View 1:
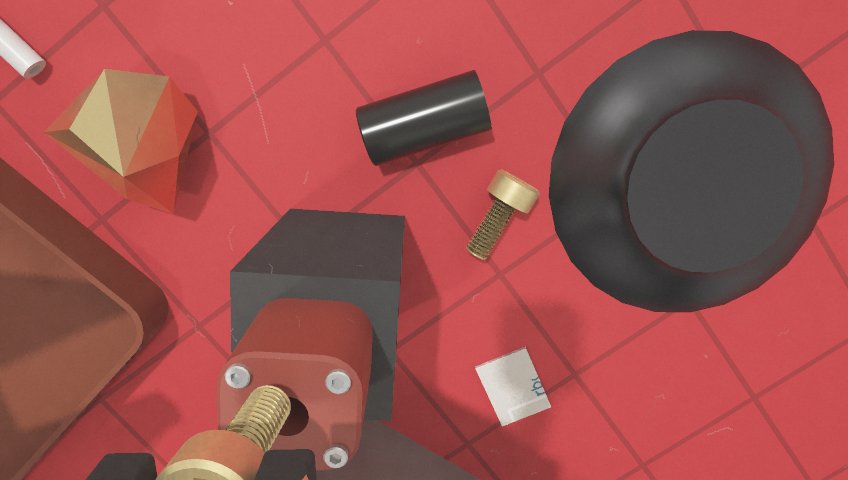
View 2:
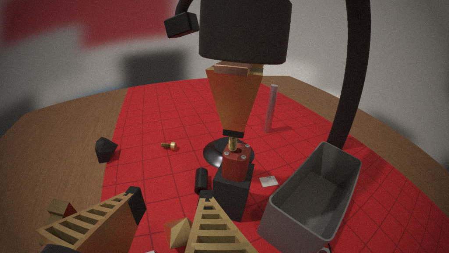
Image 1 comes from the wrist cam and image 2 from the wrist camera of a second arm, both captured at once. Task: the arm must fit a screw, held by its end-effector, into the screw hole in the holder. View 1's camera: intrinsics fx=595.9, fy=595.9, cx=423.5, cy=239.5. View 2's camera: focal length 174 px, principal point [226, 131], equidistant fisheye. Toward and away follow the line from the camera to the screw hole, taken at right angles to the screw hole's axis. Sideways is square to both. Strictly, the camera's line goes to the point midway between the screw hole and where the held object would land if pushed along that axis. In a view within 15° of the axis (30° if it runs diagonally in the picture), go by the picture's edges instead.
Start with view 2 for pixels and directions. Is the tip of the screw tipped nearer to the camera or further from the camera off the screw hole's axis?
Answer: Further
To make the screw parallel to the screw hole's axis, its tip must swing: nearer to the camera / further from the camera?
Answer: Nearer
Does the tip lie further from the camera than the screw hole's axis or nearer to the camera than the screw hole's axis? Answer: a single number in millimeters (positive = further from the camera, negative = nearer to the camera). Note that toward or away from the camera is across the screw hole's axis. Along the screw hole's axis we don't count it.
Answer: -1.7
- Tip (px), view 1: [270, 403]
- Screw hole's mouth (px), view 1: [286, 416]
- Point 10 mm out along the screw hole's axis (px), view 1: [276, 441]
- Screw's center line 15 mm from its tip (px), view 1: [245, 443]
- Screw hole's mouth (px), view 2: [237, 150]
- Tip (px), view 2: [232, 148]
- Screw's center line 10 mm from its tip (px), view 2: [233, 141]
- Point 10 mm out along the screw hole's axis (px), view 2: [238, 143]
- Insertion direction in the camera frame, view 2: [-0.05, 0.86, 0.52]
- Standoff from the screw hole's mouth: 3.9 mm
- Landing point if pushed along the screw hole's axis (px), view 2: [232, 151]
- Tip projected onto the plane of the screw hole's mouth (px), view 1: [274, 394]
